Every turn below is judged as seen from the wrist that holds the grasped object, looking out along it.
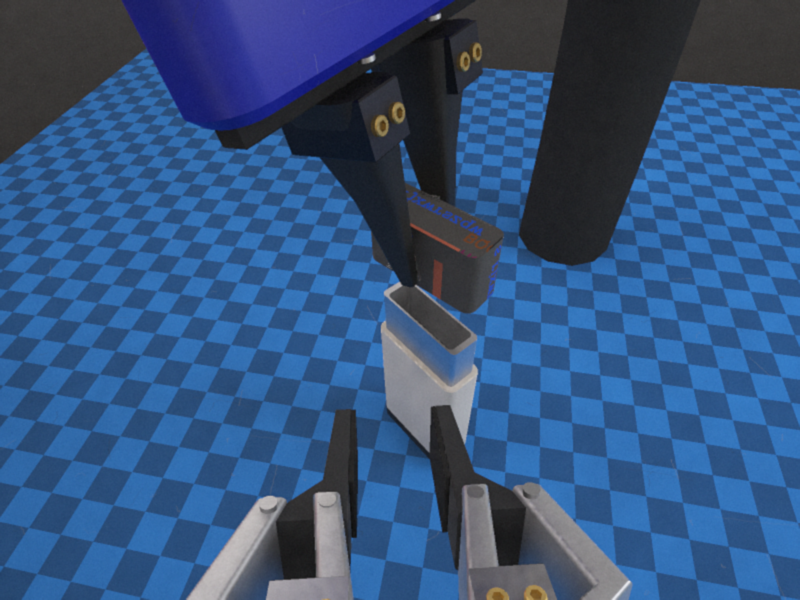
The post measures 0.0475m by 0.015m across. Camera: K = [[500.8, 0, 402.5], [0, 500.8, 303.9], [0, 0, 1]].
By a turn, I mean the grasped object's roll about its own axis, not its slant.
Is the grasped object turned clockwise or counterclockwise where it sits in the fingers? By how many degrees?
clockwise, 7°
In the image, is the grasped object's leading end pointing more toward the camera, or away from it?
away
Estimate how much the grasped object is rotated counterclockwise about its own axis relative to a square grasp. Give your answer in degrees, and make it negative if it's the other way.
-7
